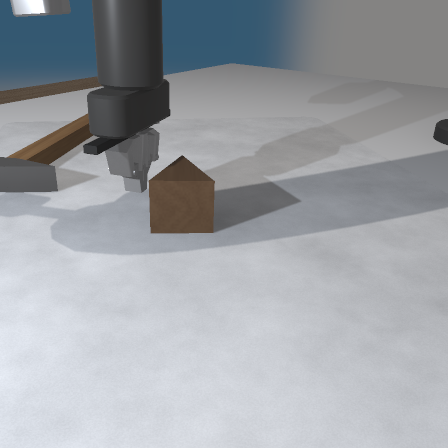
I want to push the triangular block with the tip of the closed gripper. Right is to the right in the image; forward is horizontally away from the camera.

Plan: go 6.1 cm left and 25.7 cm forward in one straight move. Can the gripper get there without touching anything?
Yes
